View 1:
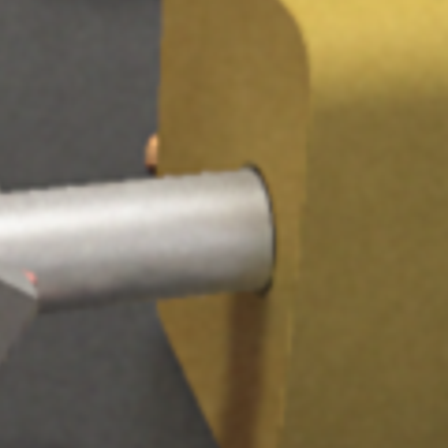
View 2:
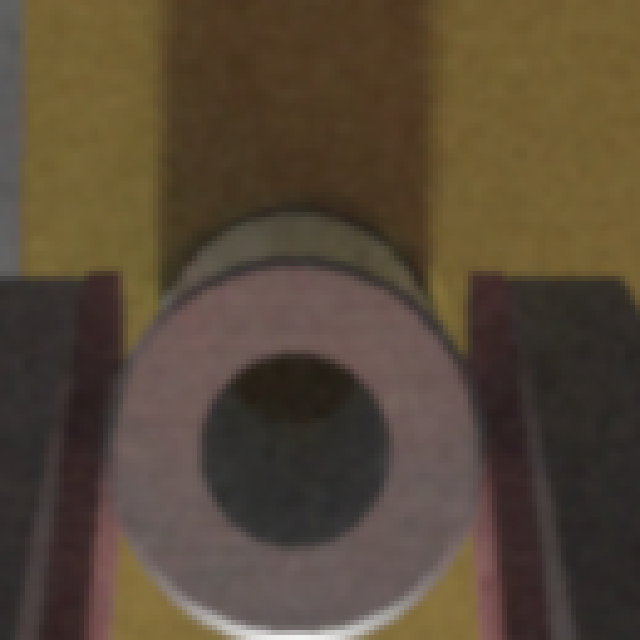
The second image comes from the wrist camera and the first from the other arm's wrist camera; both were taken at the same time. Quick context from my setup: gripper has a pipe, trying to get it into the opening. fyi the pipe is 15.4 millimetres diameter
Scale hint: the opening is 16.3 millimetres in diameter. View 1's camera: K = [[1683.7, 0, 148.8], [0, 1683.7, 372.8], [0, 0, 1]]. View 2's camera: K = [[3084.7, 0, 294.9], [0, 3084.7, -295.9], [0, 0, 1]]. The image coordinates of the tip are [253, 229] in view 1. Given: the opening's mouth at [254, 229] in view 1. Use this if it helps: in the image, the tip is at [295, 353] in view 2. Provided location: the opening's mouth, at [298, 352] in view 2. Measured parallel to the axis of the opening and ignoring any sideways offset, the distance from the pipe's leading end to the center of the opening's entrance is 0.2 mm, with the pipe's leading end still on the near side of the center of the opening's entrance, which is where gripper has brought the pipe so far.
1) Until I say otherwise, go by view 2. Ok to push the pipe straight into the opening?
Yes. It's lined up and straight, so guide it straight in.
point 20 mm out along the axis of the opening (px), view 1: [104, 245]
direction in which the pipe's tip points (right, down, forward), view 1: [0.97, -0.12, 0.22]
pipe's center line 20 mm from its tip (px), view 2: [295, 386]
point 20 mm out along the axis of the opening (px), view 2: [298, 384]
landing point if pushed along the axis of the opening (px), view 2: [295, 353]
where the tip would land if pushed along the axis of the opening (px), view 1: [255, 229]
